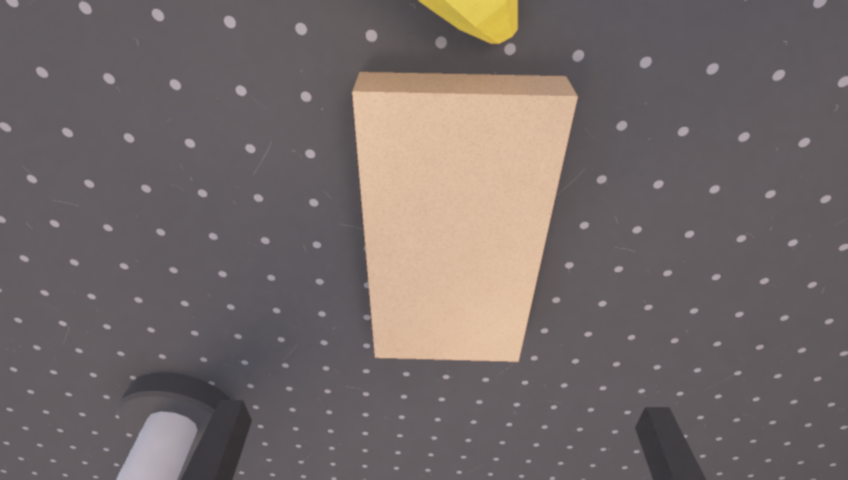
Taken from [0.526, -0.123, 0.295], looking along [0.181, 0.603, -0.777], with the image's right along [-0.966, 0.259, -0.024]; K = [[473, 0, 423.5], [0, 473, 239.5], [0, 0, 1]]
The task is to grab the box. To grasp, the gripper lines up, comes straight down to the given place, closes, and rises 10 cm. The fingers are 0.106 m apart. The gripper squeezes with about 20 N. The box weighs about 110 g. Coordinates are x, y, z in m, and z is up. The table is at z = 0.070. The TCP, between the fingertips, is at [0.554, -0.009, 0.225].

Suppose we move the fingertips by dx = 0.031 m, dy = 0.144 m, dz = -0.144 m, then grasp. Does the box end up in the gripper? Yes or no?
Yes

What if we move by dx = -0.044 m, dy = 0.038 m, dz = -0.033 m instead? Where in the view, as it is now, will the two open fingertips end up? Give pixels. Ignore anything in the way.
[438, 369] and [737, 374]

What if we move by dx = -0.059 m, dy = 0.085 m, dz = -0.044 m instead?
[497, 408] and [747, 413]

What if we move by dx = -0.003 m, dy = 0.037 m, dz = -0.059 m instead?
[341, 328] and [598, 332]
